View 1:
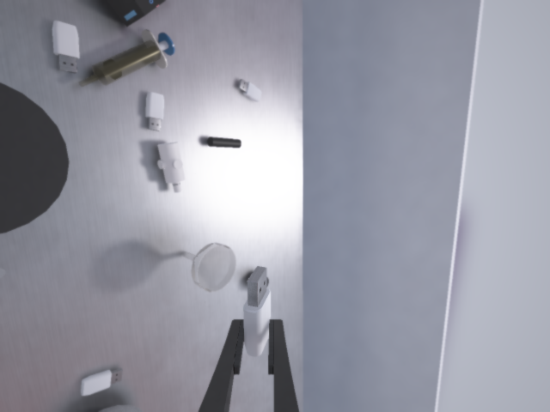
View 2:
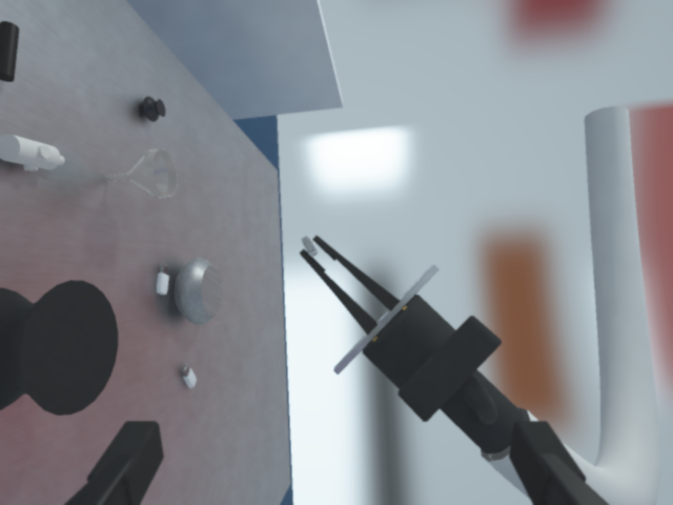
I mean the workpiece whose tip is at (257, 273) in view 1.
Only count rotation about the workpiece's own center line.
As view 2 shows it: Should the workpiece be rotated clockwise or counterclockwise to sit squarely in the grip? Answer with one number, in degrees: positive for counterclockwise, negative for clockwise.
16

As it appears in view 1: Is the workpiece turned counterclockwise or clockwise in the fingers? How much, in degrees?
Clockwise, 16°

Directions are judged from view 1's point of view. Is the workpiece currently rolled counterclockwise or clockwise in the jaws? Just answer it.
Clockwise
